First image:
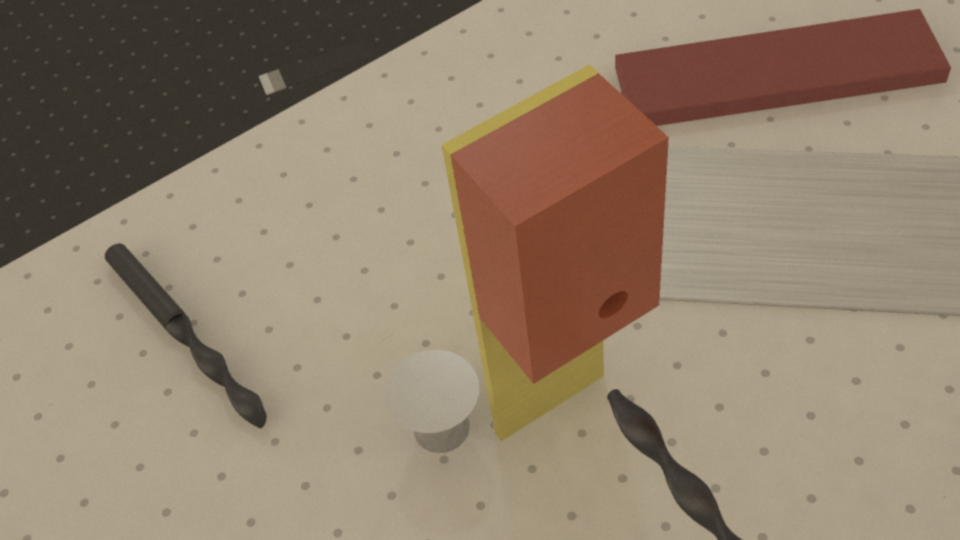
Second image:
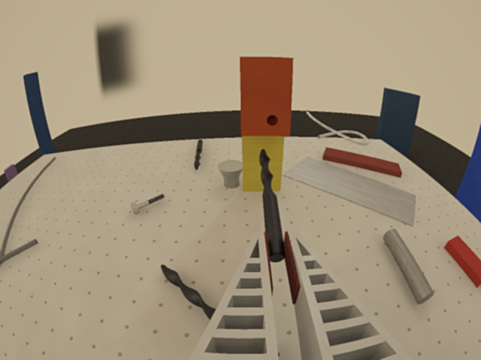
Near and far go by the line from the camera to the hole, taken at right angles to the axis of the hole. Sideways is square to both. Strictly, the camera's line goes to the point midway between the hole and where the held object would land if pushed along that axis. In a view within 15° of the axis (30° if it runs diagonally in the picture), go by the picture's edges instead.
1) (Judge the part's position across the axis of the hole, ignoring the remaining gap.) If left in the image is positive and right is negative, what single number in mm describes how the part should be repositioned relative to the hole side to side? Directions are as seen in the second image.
-16 mm
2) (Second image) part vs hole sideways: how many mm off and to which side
16 mm, left
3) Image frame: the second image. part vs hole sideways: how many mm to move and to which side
16 mm, right
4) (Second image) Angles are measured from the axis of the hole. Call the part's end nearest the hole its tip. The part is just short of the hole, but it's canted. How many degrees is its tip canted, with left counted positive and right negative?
-2°
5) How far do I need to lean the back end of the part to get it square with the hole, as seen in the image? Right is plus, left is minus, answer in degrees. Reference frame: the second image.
2°
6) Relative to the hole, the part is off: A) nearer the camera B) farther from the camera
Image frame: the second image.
B
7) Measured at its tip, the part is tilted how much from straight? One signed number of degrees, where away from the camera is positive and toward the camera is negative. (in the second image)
-6°
